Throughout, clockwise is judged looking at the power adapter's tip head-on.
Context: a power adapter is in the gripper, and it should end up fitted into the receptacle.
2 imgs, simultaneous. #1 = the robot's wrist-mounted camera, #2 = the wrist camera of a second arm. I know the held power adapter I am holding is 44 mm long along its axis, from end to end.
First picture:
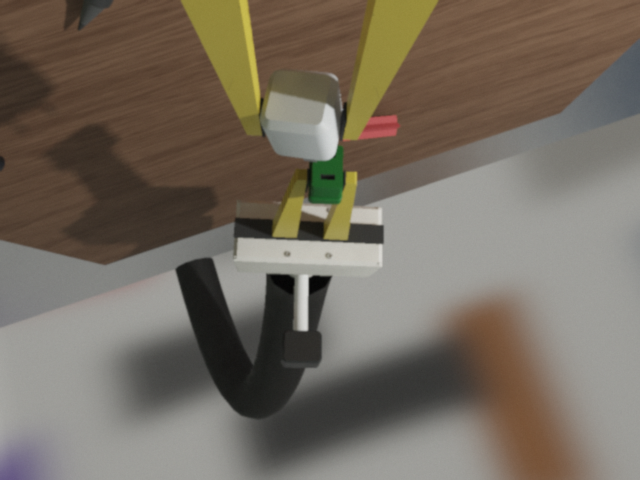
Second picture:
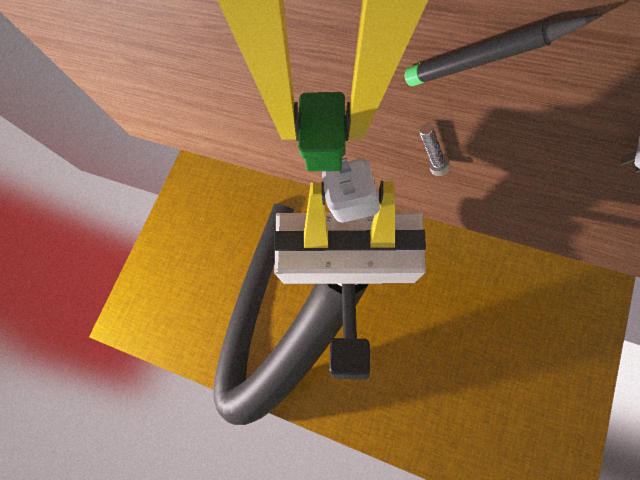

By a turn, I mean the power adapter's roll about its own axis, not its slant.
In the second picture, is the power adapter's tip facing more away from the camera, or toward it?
Toward
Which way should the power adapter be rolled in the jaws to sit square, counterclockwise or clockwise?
Clockwise
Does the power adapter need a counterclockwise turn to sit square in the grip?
No
